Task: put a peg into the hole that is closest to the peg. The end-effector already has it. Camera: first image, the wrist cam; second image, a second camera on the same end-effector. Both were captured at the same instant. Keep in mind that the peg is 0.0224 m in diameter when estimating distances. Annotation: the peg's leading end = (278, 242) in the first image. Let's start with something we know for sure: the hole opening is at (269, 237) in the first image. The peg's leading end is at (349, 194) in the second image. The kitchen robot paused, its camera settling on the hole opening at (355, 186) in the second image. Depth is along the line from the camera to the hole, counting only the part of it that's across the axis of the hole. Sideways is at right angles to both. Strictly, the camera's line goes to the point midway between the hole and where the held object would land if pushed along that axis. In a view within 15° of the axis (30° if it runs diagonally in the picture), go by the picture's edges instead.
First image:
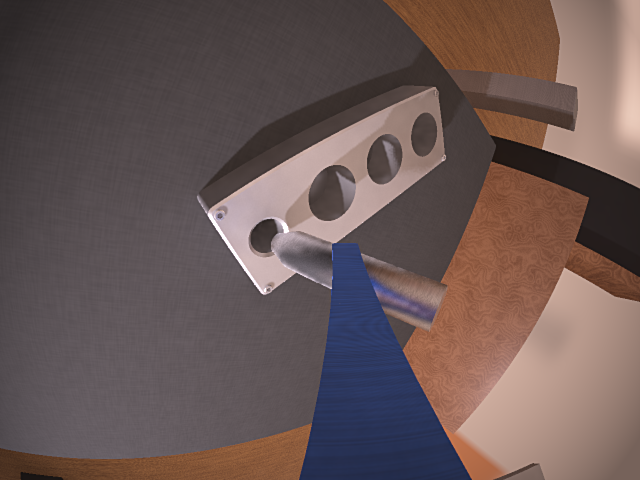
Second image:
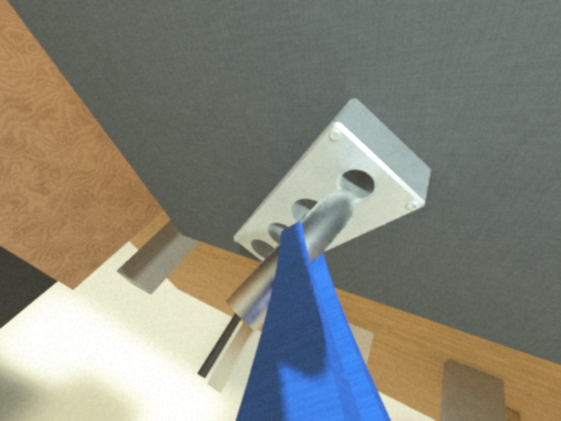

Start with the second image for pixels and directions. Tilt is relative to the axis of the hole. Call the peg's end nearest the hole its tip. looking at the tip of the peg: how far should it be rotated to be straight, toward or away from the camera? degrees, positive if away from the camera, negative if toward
+13°
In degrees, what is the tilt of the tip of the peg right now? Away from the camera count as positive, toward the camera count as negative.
-13°
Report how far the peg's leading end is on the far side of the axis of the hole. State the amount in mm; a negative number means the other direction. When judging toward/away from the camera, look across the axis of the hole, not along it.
1.2
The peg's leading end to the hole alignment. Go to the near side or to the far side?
Near side
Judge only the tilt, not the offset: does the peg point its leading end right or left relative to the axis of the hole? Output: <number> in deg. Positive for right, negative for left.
14
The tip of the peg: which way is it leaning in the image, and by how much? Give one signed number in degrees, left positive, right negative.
-14°
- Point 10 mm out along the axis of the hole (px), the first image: (276, 244)
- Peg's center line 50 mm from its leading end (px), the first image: (350, 273)
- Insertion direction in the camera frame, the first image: [-0.56, -0.40, 0.73]
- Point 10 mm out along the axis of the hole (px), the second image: (351, 195)
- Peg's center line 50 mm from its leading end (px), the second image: (299, 250)
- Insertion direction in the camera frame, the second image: [0.46, -0.68, 0.57]
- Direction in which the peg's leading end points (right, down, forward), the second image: [0.67, -0.68, 0.31]
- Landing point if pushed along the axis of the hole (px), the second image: (352, 186)
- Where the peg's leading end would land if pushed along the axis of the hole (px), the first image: (271, 237)
